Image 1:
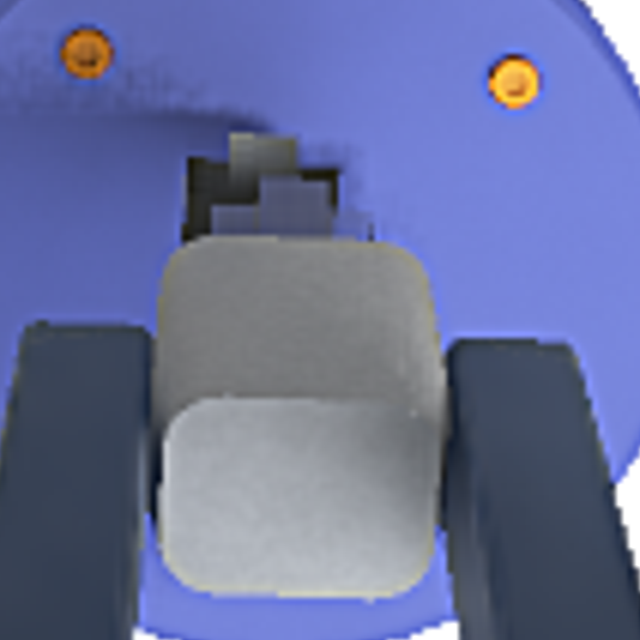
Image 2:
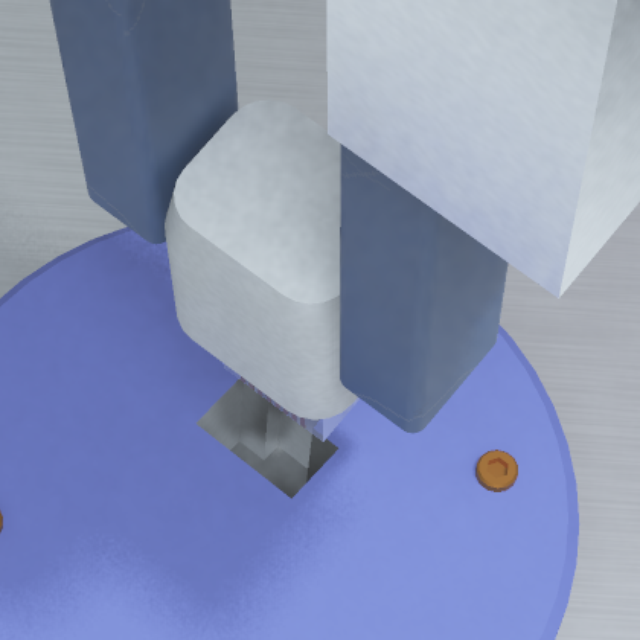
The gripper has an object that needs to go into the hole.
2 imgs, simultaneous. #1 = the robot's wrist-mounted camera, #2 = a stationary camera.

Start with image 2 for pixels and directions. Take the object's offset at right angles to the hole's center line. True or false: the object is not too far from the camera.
True

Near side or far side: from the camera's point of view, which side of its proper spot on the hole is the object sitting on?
Near side

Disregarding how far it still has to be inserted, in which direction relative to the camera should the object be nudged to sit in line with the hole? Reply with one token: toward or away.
away

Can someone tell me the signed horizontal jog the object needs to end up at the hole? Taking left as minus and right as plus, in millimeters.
-2.2 mm

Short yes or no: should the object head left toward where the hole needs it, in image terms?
Yes

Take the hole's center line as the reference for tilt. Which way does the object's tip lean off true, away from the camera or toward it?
Away

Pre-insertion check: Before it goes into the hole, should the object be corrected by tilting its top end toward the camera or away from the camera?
Its top end should be tilted 6° away from the camera.

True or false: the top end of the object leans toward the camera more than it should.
True

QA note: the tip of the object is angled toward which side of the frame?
Right

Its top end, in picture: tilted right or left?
left
